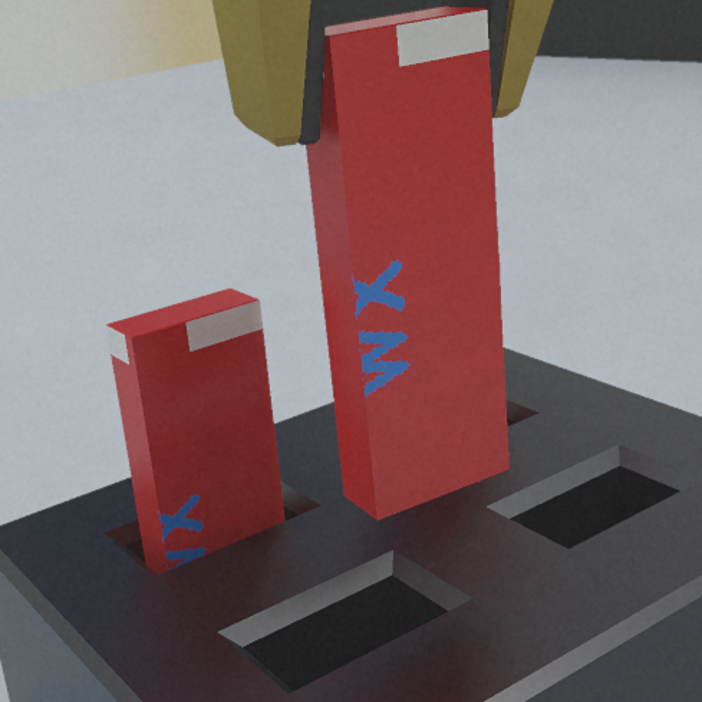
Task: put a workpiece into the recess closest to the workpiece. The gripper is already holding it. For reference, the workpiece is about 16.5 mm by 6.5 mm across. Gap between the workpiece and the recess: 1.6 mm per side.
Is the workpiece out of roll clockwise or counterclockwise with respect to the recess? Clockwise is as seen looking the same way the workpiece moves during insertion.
clockwise
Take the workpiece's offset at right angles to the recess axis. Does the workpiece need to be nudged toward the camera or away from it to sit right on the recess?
Toward it
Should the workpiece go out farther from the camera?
No
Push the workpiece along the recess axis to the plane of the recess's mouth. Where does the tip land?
(432, 574)
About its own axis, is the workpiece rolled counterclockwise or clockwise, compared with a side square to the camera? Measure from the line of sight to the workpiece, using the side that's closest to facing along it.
counterclockwise
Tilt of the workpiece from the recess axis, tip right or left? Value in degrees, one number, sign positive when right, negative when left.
1
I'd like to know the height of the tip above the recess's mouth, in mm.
11.1 mm
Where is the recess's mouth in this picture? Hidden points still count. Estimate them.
(345, 615)
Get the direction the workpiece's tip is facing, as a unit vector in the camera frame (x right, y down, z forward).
[0.11, 0.92, 0.37]
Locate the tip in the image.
(427, 483)
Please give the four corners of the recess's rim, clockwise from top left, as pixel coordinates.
(240, 632), (391, 561), (449, 598), (293, 677)
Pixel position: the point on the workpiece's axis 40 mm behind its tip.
(396, 98)
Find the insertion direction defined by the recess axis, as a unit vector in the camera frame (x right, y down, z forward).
[0.09, 0.92, 0.37]
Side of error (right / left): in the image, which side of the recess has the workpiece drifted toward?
Right
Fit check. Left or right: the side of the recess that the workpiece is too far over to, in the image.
Right
